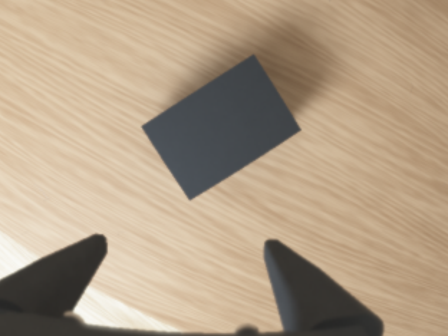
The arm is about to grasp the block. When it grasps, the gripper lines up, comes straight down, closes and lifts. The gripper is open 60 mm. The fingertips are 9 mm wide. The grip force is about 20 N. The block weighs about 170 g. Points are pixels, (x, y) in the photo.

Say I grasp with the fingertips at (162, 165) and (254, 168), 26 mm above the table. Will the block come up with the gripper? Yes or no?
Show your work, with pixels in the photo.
Way in: clear.
The fingers overlap it by 17 mm from their tips.
They meet a corner or a slope.
That's too steep for friction to hold.
Answer: No
